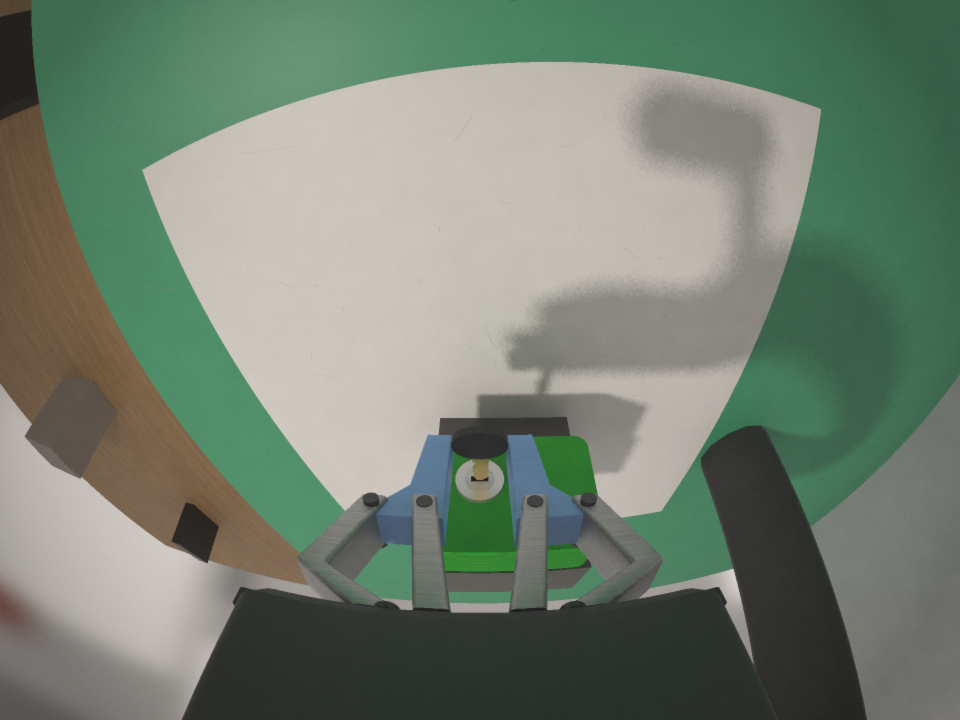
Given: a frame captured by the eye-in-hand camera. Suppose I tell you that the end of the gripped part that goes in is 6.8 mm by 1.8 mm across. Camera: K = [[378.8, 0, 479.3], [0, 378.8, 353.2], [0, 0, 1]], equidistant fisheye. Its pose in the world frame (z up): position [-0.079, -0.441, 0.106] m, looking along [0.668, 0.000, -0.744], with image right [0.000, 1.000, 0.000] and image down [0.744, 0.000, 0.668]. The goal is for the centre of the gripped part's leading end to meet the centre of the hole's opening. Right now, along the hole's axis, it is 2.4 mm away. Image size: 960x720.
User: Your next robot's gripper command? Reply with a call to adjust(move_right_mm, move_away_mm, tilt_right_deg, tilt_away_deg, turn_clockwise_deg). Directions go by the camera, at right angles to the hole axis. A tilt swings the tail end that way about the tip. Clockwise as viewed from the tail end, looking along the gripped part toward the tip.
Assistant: adjust(0.0, 0.9, 0, 6, 0)
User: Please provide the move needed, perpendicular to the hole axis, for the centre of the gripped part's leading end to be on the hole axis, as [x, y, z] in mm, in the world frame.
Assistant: [0.0, 0.0, -0.9]
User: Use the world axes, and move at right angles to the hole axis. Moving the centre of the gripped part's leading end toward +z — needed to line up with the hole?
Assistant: no
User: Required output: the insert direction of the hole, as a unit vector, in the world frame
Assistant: [1.00, 0.00, 0.00]
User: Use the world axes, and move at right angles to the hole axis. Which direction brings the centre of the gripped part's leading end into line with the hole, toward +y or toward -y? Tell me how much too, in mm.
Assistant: 0 mm
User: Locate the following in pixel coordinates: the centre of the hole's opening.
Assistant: (479, 478)
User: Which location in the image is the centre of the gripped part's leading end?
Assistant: (479, 477)
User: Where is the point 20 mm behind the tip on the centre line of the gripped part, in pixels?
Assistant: (479, 457)
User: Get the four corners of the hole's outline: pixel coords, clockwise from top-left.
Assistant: (470, 476), (488, 476), (488, 481), (470, 481)
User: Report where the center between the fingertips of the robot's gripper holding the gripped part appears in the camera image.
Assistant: (479, 448)
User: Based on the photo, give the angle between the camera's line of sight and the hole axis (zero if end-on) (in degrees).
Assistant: 29
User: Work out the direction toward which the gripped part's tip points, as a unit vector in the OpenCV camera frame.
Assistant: [0.00, 0.67, 0.75]
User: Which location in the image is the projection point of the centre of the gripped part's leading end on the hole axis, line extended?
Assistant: (479, 476)
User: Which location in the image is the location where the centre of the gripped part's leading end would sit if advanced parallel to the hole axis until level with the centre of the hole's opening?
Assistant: (479, 480)
